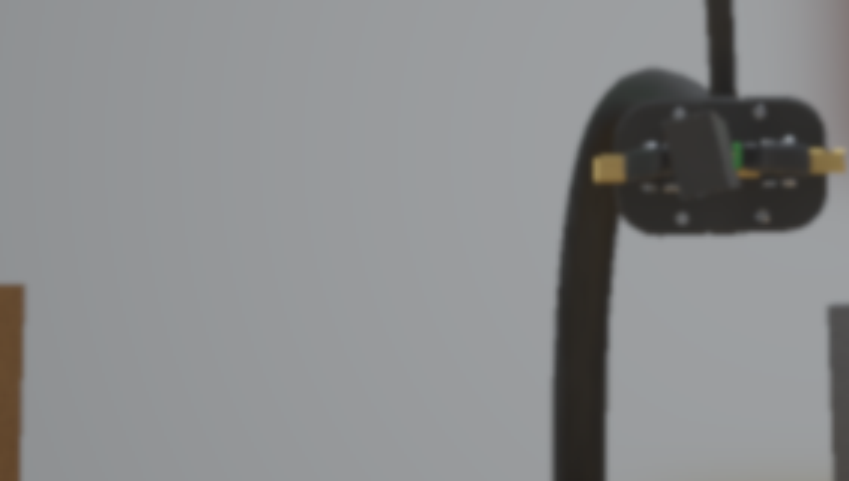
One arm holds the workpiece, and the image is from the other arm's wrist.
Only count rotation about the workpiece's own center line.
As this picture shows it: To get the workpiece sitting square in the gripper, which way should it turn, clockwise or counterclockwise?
clockwise

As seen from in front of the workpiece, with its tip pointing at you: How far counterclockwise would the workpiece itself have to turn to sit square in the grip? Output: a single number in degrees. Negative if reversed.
-12.5
